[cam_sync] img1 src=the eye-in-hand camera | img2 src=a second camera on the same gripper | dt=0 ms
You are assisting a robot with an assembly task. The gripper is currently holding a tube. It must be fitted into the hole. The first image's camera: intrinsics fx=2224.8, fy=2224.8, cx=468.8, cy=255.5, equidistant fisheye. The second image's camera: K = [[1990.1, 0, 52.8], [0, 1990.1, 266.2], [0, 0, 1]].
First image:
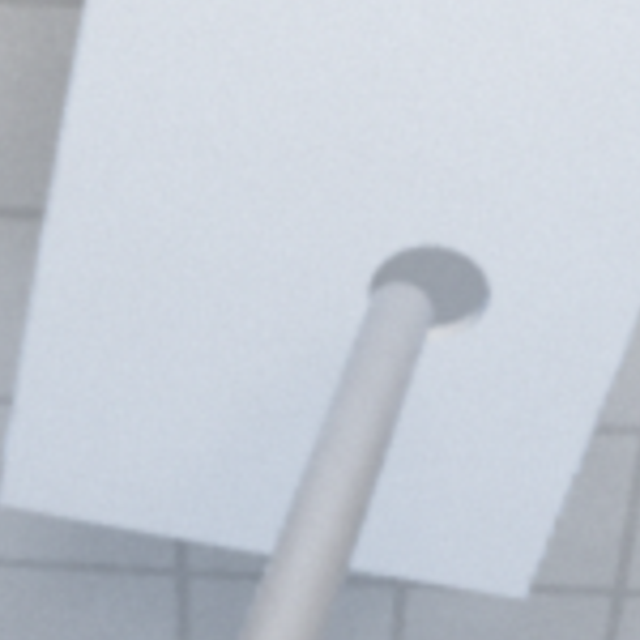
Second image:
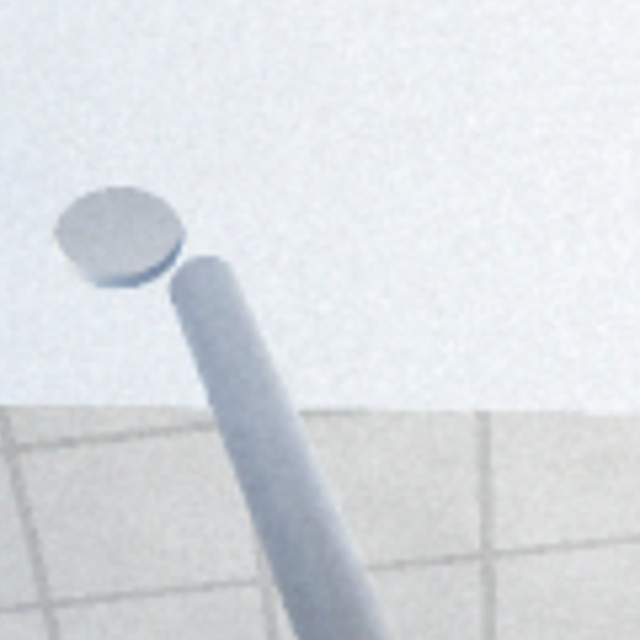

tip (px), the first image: [400, 311]
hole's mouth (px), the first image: [429, 293]
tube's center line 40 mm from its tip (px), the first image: [288, 621]
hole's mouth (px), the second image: [118, 239]
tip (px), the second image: [203, 286]
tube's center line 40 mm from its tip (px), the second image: [339, 623]
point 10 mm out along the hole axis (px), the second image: [123, 322]
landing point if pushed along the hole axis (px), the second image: [194, 201]
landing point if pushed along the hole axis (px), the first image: [401, 232]
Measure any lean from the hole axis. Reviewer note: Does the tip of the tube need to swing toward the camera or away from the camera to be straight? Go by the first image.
The tip needs to swing 9° toward the camera.
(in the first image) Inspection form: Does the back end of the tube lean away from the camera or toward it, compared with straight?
The back end leans 9° toward the camera.
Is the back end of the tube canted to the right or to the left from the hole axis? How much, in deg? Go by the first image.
left, 10°
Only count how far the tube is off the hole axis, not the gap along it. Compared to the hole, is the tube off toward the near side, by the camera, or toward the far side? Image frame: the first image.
Toward the near side, 6.4 mm.
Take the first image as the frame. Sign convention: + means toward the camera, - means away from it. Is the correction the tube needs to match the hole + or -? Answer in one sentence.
The correction is -.
